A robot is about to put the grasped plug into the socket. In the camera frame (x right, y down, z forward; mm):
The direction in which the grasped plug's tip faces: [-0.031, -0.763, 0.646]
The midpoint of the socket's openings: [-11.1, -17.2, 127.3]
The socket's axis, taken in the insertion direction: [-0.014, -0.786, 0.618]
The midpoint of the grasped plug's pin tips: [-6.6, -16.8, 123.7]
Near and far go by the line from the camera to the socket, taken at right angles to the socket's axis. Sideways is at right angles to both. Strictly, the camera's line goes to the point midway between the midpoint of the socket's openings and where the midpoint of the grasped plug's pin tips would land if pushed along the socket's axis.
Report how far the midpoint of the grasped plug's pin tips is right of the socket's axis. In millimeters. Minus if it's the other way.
4
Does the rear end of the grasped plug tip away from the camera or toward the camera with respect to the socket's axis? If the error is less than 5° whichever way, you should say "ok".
ok
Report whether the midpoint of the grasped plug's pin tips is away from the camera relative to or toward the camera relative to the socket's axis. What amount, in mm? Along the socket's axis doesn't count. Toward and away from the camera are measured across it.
toward, 3 mm
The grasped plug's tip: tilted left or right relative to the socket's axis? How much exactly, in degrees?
left, 1°
